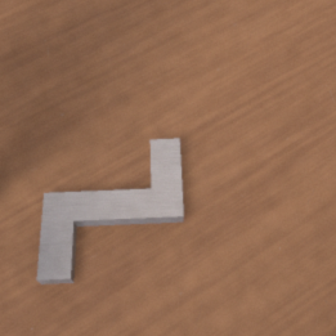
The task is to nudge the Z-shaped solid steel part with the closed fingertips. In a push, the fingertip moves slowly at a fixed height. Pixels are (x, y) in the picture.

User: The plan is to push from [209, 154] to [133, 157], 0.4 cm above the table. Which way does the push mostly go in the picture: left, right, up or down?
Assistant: left

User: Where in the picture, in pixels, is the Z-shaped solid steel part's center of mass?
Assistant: [114, 207]

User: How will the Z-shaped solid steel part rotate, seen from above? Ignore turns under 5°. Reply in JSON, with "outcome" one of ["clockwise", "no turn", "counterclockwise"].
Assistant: {"outcome": "counterclockwise"}
